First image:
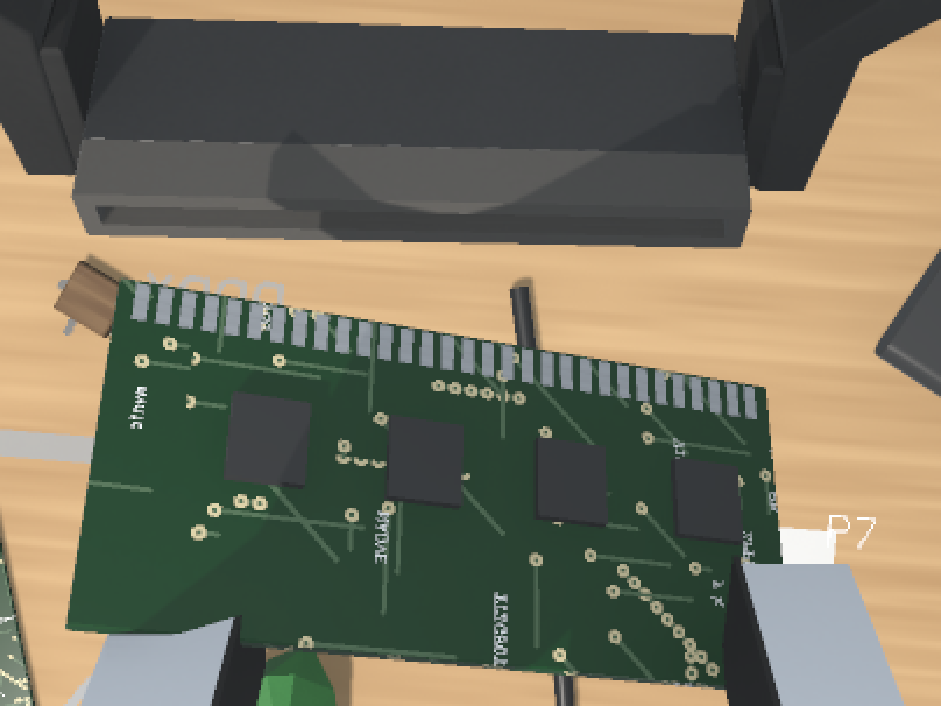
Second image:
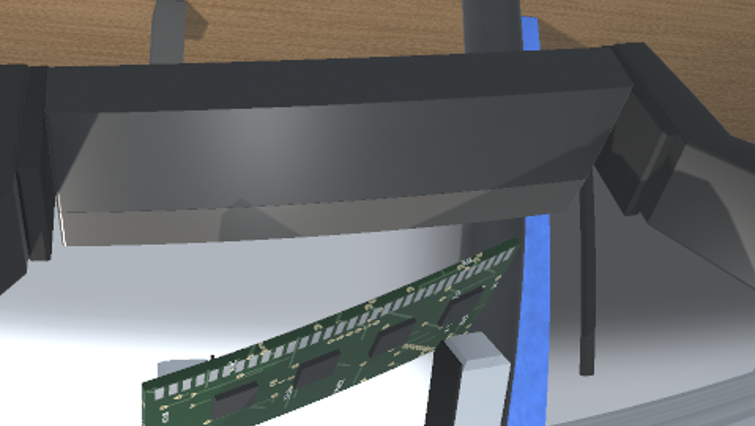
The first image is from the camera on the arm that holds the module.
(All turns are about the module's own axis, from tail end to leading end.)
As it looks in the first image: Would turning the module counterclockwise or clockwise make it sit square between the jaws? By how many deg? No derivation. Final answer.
18 deg counterclockwise

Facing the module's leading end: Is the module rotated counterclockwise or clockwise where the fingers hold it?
counterclockwise

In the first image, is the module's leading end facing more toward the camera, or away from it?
away

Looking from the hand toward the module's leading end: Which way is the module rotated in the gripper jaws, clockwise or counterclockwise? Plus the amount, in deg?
18 deg clockwise
